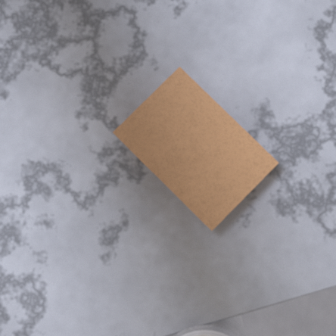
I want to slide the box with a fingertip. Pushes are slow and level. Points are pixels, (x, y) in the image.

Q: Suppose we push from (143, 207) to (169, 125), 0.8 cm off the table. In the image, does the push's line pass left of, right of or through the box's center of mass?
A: Left of it

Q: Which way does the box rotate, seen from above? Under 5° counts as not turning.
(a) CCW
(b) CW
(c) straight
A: b
